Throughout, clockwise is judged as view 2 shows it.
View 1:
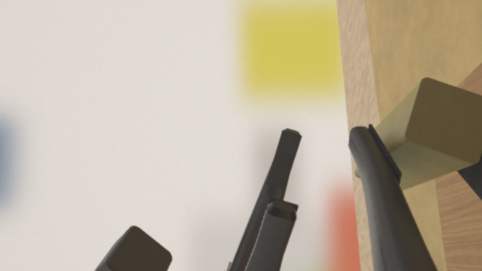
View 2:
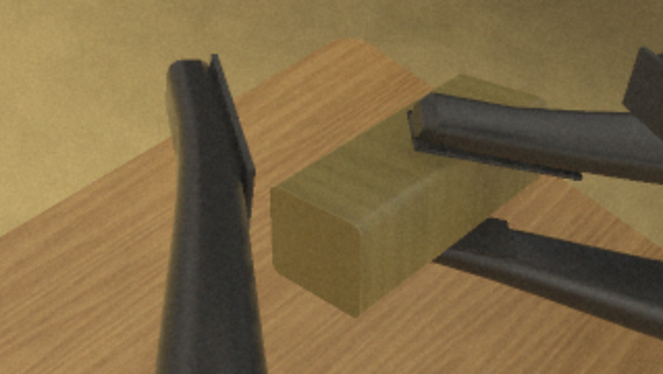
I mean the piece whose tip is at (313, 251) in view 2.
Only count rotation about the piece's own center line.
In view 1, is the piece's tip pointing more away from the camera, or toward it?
away

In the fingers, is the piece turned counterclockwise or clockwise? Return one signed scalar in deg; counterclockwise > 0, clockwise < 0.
23
